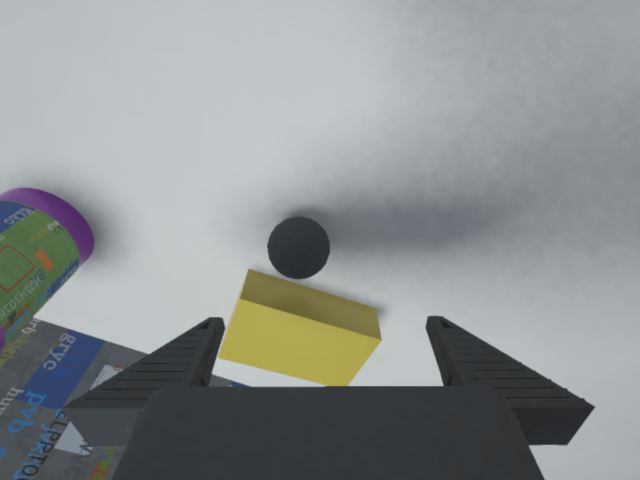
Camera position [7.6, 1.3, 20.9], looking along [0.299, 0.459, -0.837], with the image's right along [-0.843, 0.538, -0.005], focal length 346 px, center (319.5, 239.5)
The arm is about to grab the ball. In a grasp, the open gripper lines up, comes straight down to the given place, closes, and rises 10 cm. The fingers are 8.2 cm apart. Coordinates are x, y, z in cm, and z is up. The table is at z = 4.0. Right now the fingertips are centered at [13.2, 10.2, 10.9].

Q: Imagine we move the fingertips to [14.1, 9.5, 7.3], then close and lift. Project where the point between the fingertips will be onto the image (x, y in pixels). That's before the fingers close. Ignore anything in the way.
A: [299, 265]

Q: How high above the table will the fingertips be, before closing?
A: 3.3 cm

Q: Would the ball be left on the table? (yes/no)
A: yes
